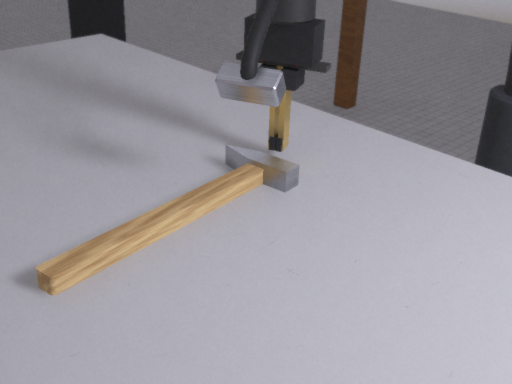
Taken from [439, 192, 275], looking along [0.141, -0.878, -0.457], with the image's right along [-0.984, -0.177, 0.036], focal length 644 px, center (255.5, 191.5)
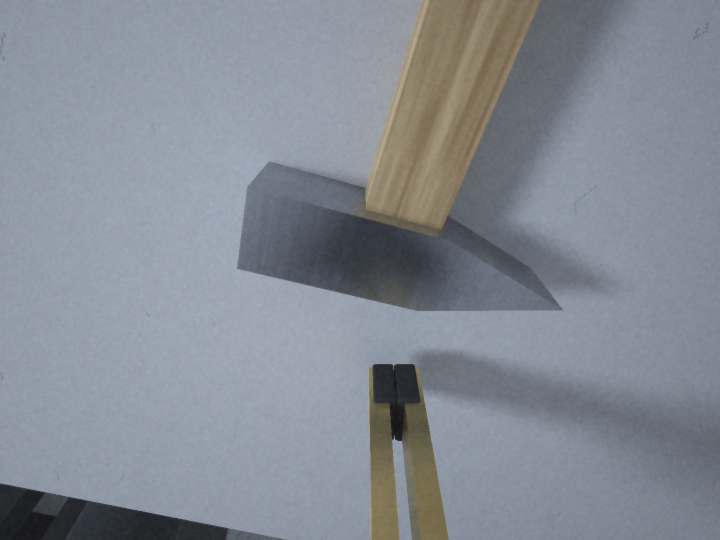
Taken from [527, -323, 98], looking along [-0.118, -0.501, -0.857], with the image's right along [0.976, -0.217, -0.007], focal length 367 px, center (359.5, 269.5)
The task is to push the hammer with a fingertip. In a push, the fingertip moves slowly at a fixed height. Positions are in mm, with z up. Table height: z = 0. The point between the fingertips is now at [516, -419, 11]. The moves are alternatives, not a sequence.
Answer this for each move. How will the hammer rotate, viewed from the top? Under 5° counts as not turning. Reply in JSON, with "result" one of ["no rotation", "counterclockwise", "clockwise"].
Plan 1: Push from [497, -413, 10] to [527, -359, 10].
{"result": "no rotation"}
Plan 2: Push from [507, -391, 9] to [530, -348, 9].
{"result": "no rotation"}
